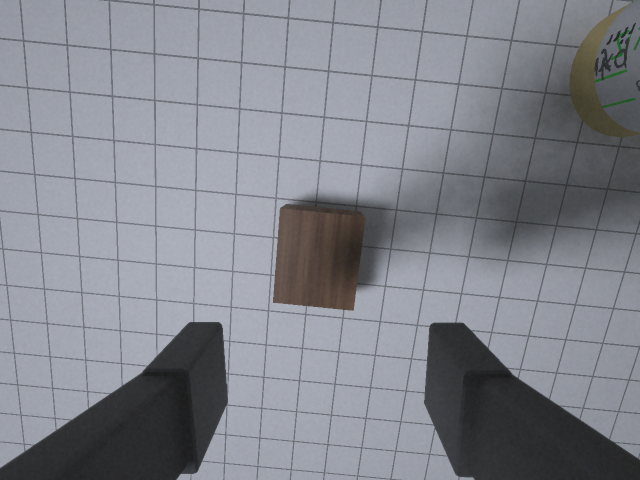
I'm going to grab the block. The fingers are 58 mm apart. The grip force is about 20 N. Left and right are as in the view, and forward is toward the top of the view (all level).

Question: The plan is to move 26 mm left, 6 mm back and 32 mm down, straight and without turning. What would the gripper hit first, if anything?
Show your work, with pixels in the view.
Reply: Path of the gripper's tip: (325, 364) to (259, 329)
Height above the table: 93 mm to 61 mm
Nothing is in the way.
Answer: Nothing

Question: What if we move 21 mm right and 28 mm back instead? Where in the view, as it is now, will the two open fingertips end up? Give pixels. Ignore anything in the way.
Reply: (299, 447) and (488, 449)

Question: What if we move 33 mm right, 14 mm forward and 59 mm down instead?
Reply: (333, 264) and (458, 264)

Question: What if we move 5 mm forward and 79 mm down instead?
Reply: (271, 269) and (379, 269)
